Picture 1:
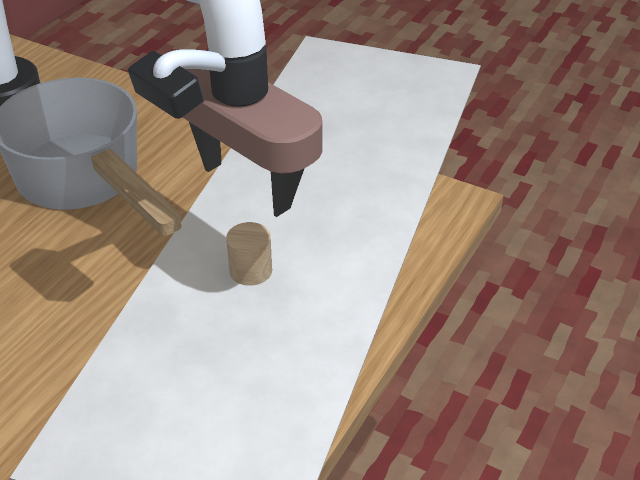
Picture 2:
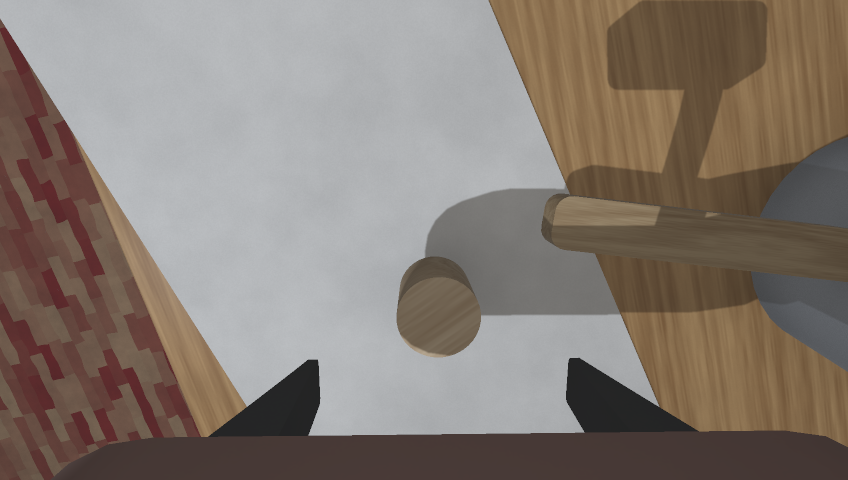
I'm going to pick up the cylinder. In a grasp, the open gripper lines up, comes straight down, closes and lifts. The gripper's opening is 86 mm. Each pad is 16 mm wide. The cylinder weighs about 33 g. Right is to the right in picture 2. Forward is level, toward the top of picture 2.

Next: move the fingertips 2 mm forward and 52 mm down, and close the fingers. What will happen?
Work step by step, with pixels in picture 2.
Open fingertips: (344, 318) and (528, 317)
Their height above the table: 46 mm
Way in: clear.
Between the pads: nothing. They close 3 mm short of it.
Answer: The fingers miss it, and close on air.

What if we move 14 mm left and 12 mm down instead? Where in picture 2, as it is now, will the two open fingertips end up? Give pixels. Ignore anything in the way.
(289, 364) and (519, 362)

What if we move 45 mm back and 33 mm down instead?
(341, 434) and (534, 432)

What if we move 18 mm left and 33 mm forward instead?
(260, 290) and (519, 289)

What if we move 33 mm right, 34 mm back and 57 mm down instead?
(416, 382) and (588, 381)

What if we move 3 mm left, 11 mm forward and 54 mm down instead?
(337, 300) and (521, 299)

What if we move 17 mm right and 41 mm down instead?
(378, 332) and (571, 330)

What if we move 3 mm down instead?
(321, 375) and (563, 373)

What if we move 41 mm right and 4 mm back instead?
(437, 391) and (680, 388)
